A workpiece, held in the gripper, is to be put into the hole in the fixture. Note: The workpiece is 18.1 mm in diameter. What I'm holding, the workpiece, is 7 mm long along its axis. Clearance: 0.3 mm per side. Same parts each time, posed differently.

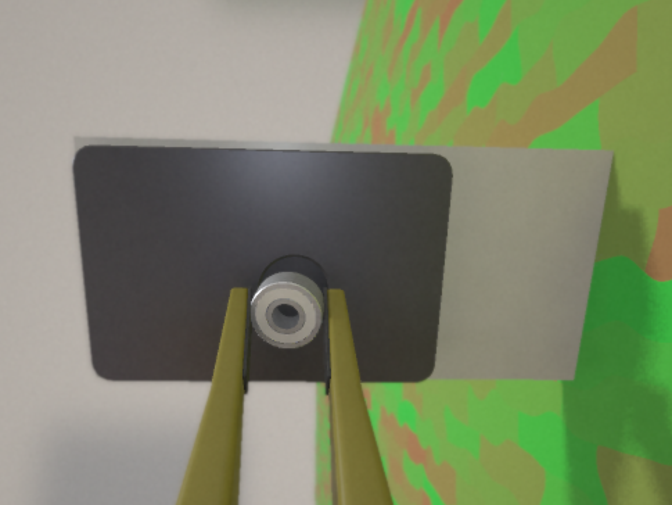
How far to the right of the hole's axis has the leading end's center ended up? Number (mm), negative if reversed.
-1.3

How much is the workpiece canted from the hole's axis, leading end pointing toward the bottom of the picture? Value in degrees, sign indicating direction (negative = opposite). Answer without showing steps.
-10

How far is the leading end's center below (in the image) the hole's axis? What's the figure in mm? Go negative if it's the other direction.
1.4
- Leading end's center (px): [289, 304]

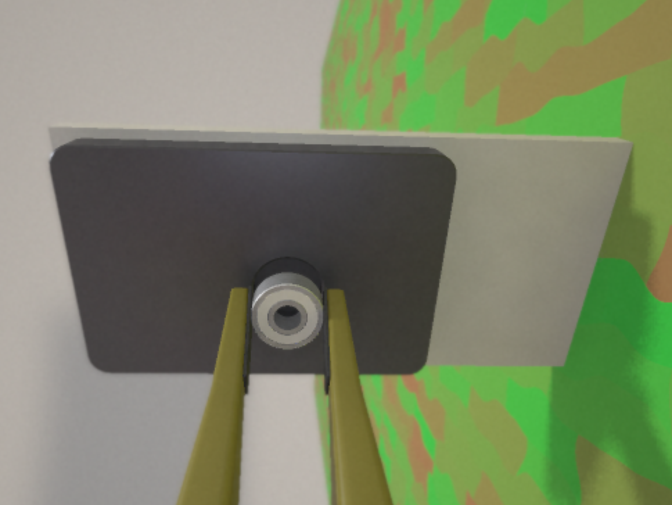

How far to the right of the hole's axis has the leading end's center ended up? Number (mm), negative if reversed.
0.0

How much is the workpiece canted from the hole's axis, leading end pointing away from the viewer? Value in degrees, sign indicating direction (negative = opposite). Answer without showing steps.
0

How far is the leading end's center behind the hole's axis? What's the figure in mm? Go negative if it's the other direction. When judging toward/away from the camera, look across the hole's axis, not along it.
0.0
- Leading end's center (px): [287, 305]

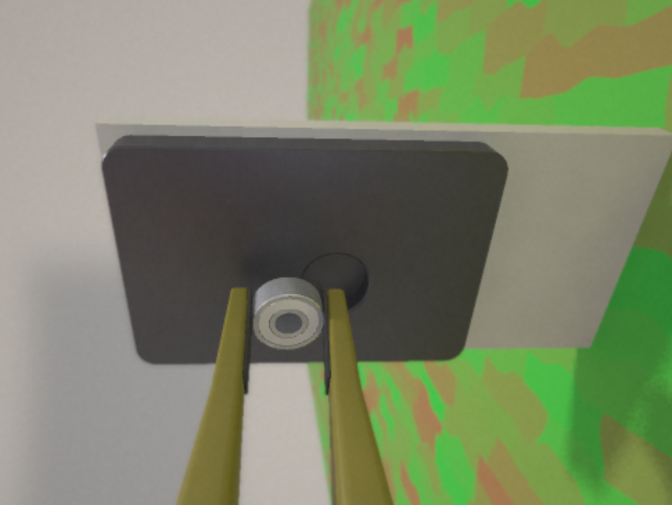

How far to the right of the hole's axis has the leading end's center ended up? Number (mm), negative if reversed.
-13.6

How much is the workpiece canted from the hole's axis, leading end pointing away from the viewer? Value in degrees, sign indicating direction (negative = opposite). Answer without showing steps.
-7

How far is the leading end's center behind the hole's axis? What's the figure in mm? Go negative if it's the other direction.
-1.8
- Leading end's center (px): [286, 305]

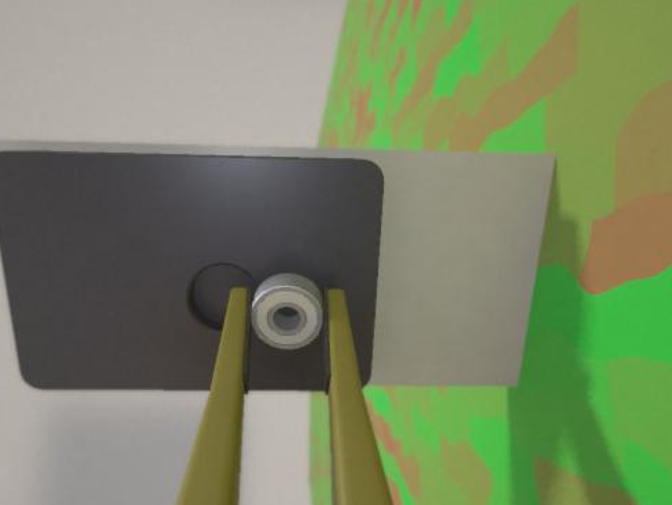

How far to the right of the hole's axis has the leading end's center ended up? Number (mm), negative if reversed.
16.8

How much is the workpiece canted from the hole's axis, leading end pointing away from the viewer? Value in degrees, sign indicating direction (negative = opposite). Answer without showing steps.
-13

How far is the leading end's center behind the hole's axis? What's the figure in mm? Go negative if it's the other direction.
-4.4
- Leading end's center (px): [288, 305]

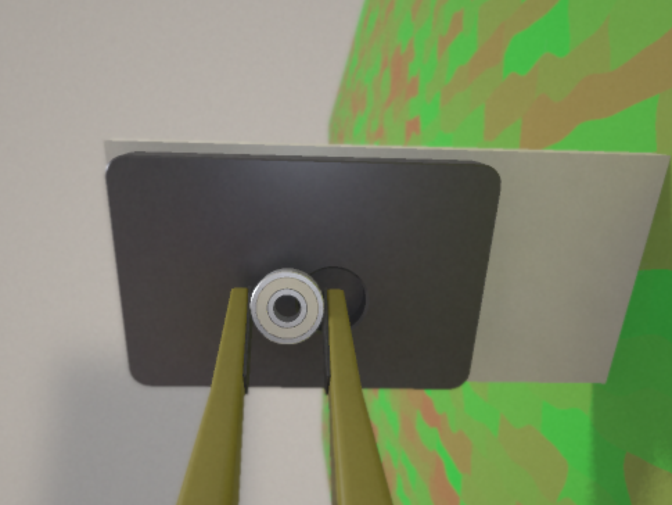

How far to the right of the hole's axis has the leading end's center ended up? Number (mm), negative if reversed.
-11.6

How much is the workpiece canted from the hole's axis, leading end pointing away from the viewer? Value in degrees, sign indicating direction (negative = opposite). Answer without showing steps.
11

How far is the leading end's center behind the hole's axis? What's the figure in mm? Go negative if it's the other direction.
-3.3
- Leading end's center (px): [288, 303]

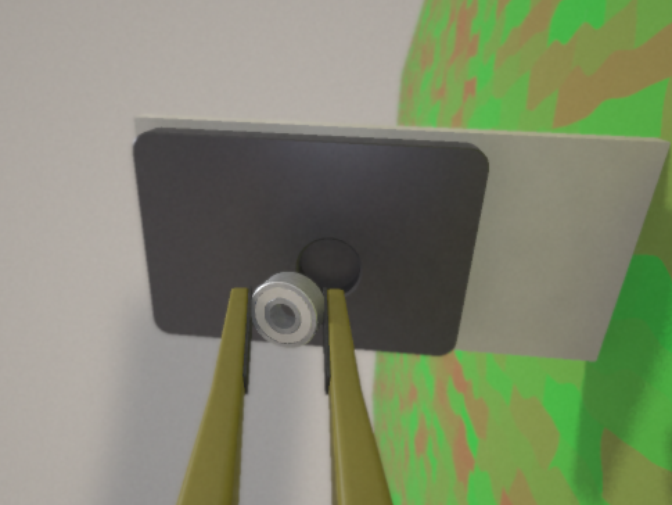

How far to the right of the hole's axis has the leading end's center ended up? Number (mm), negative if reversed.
-7.2
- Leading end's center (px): [292, 304]

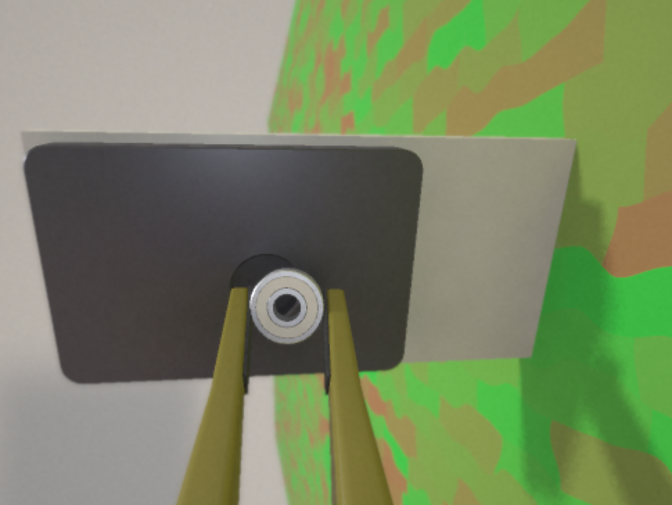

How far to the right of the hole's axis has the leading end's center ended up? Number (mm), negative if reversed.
4.9

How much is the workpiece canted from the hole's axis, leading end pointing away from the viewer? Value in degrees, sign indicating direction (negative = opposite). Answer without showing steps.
14

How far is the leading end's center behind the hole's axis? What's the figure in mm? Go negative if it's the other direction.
1.1
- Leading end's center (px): [288, 303]

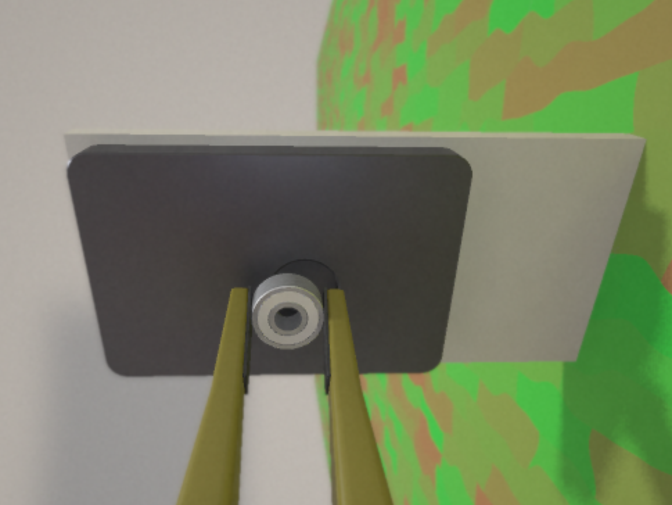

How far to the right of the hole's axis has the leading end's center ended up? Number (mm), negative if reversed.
-4.7

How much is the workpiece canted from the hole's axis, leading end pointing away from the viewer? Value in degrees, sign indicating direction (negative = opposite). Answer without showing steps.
-2

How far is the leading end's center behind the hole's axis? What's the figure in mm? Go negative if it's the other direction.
-1.0
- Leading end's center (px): [287, 305]
